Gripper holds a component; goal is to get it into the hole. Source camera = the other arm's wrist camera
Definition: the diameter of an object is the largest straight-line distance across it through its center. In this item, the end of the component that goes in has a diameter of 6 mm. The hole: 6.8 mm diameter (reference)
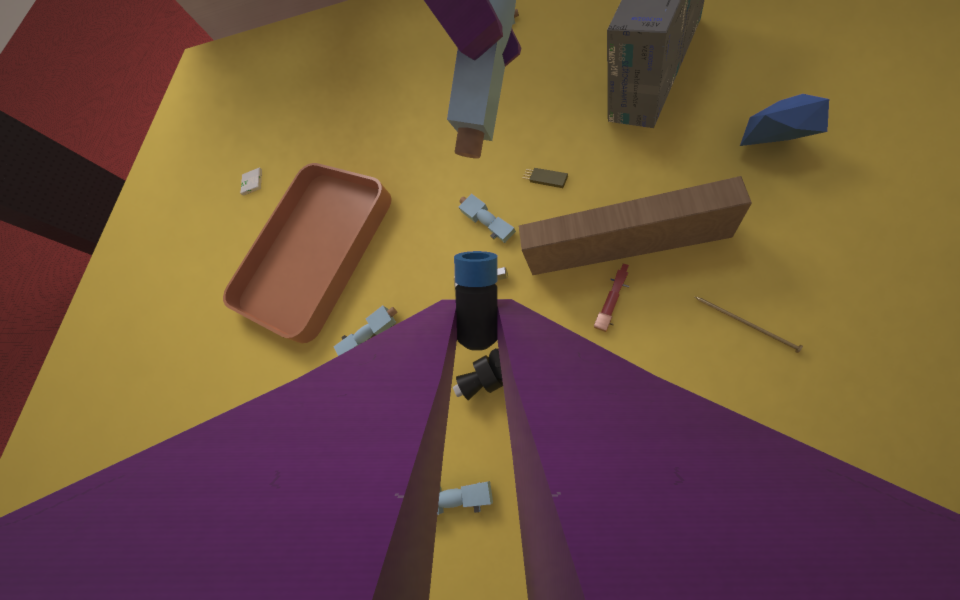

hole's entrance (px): (475, 256)
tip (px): (467, 155)
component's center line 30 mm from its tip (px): (491, 9)
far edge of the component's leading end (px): (467, 157)
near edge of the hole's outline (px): (475, 259)
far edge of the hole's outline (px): (475, 252)
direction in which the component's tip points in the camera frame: [-0.17, 0.97, 0.19]
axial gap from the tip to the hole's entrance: 23 mm
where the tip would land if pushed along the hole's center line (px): (469, 255)

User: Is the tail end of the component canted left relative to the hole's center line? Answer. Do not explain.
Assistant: no

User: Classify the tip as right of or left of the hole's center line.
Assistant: left

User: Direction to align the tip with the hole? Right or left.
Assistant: right

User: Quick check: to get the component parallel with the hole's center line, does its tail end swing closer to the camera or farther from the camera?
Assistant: closer
